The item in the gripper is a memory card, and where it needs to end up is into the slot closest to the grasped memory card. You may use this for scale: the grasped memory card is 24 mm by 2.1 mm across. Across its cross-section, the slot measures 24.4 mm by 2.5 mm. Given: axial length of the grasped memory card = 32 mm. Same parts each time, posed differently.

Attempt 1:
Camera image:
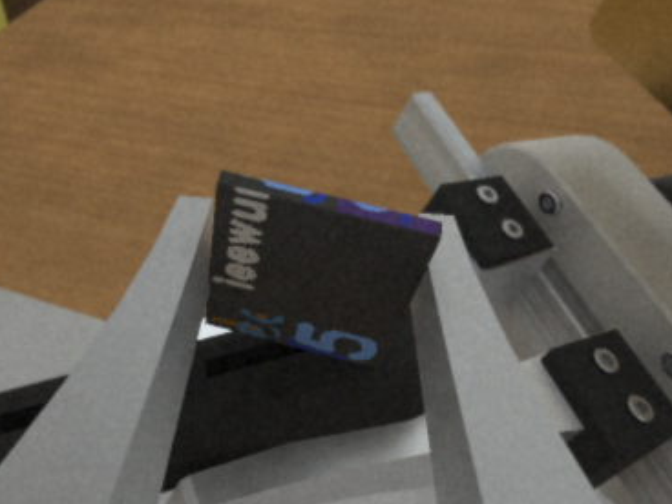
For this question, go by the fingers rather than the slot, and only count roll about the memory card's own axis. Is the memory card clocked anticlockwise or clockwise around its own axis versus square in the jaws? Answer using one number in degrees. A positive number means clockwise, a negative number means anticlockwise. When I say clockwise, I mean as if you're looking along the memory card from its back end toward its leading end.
+7
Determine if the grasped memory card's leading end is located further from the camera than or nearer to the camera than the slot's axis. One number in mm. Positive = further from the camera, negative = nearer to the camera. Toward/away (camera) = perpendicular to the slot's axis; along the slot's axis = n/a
0.0
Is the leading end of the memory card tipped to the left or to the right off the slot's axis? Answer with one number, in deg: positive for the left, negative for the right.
+6
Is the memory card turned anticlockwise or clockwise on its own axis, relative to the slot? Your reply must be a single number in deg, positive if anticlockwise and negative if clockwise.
-28

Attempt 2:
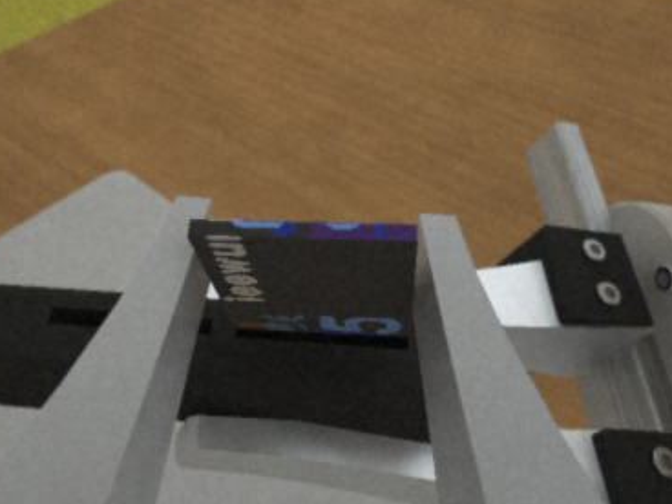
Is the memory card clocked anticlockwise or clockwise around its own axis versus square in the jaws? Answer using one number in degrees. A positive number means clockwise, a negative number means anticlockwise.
0
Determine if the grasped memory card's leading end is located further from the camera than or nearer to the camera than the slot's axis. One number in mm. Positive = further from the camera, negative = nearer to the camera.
0.0
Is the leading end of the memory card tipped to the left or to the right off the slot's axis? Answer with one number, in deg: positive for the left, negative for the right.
-4
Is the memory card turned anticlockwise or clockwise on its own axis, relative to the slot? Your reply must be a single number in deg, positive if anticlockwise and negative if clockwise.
0

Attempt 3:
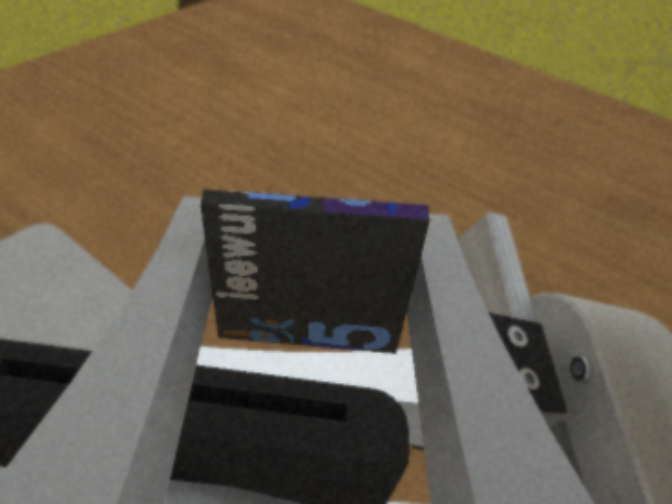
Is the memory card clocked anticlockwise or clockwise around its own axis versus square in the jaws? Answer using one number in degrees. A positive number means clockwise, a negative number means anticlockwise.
0
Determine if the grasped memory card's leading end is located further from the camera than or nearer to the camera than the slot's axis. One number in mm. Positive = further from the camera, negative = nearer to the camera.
+3.0
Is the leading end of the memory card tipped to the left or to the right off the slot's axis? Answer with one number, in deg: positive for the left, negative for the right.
-5
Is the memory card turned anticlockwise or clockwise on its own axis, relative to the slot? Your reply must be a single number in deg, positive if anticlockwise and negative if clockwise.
0
